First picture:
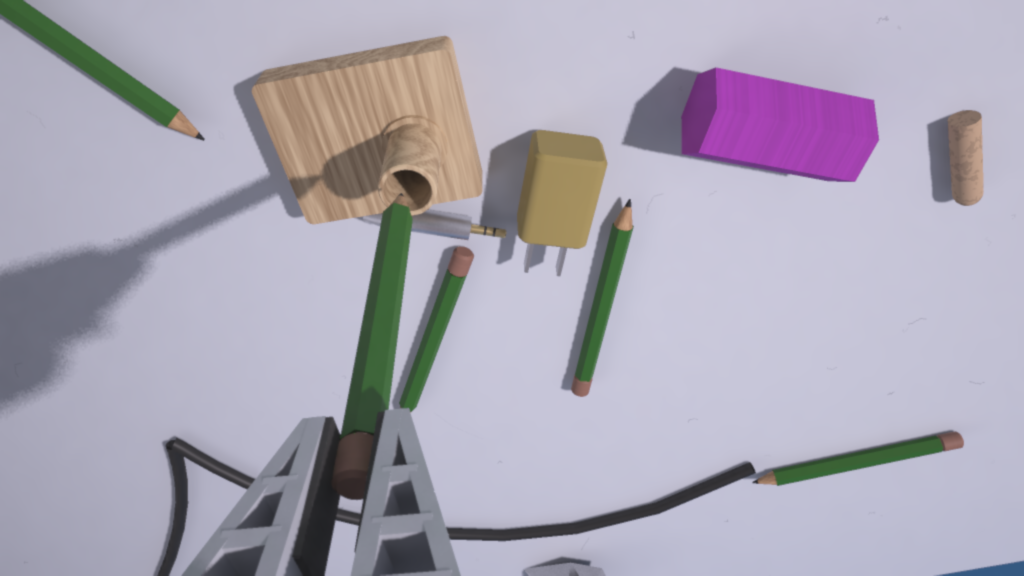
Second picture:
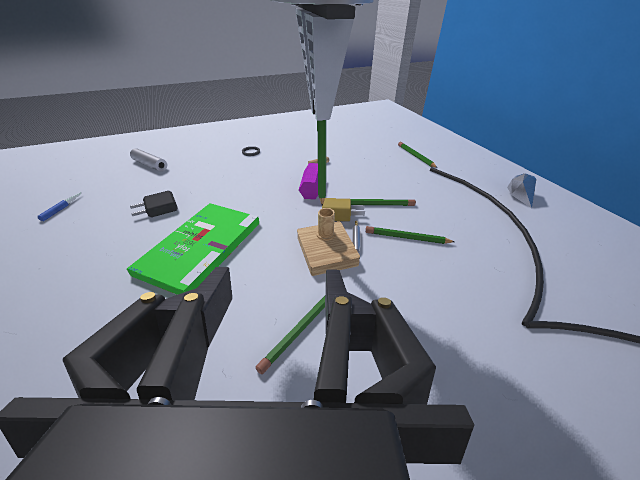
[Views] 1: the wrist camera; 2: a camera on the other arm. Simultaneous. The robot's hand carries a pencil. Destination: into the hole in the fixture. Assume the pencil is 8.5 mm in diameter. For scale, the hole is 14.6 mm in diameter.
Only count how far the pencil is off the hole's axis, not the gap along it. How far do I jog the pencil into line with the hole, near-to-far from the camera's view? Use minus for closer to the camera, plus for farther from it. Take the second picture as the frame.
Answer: +1.1 mm
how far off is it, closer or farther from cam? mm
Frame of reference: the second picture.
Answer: closer, 1.1 mm
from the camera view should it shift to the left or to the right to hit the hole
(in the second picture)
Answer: to the right
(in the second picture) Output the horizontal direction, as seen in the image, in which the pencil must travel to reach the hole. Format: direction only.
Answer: right
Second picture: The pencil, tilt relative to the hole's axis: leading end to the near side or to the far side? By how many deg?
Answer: Near side, 0.8°
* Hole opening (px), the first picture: (407, 191)
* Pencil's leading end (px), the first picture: (401, 194)
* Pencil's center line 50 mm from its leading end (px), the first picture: (384, 301)
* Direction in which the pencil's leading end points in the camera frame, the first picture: [-0.04, -0.61, 0.79]
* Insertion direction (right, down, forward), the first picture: [-0.03, -0.62, 0.78]
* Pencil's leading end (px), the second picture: (322, 205)
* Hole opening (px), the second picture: (326, 212)
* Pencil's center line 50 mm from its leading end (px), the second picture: (322, 161)
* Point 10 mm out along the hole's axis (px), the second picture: (326, 204)
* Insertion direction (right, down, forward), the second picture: [-0.01, 0.75, 0.66]
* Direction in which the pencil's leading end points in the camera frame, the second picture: [0.00, 0.76, 0.65]
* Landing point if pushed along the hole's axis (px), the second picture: (322, 212)
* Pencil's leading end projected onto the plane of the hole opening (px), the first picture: (404, 178)
